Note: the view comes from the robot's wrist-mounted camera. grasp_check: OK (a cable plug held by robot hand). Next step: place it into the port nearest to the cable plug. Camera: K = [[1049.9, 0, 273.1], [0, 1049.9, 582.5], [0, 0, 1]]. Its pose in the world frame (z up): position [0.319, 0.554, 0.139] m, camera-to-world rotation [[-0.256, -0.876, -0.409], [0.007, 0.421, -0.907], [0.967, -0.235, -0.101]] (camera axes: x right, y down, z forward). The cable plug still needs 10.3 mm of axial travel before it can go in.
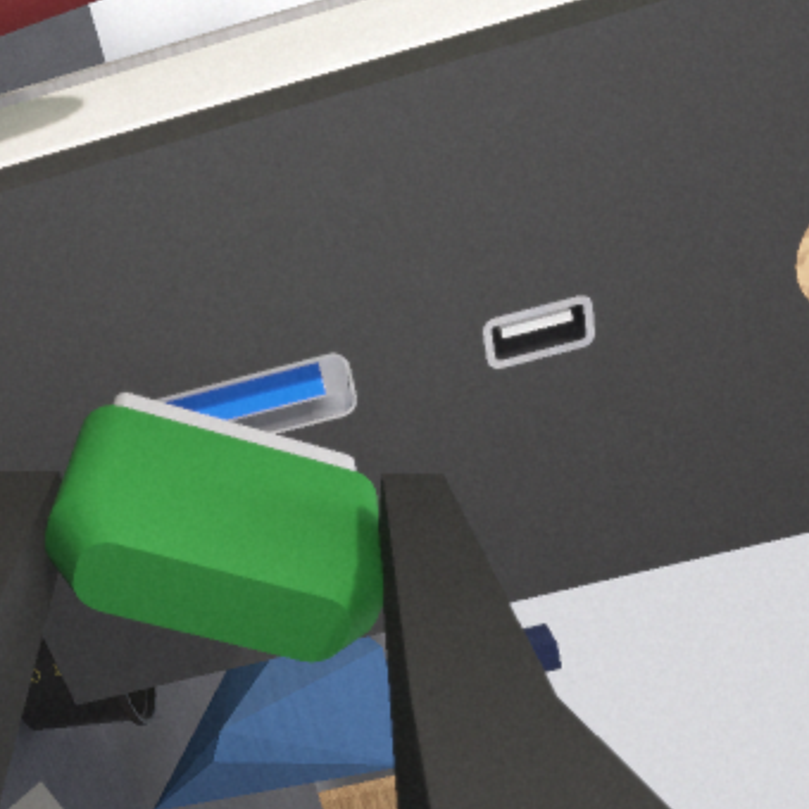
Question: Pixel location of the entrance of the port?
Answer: [233, 412]

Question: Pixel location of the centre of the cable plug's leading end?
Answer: [231, 448]

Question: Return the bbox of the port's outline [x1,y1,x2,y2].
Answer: [110, 353, 356, 467]

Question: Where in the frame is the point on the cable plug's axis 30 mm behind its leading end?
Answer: [215, 585]

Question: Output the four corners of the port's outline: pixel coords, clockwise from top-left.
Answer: [110, 415], [343, 353], [356, 409], [130, 467]

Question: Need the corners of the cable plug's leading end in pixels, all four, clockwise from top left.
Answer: [116, 388], [358, 457], [338, 504], [104, 440]

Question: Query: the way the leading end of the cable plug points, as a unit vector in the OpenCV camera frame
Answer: [0.03, -0.61, 0.80]

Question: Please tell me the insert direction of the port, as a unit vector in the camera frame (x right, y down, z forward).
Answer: [-0.05, -0.56, 0.83]

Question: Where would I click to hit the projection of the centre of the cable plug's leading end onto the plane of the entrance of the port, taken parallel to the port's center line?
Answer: [230, 415]

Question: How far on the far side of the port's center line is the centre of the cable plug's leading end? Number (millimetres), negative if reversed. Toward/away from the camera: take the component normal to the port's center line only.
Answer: 0.5

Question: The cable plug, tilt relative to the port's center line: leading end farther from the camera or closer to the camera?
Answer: Closer

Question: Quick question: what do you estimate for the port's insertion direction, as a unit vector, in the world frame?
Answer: [0.16, -0.99, 0.00]

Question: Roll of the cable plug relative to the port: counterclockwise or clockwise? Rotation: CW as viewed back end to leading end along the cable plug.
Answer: Clockwise

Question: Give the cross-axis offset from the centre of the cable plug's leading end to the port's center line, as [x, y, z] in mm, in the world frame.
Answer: [0.4, 0.1, 0.6]

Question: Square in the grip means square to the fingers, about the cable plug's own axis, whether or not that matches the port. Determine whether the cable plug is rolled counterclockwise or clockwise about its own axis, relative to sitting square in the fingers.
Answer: Clockwise

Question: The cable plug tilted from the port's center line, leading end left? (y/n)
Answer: No

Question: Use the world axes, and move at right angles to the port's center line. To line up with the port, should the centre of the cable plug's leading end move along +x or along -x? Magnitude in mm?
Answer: +x, 0.4 mm

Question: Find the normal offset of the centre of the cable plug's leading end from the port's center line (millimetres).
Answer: 0.7 mm
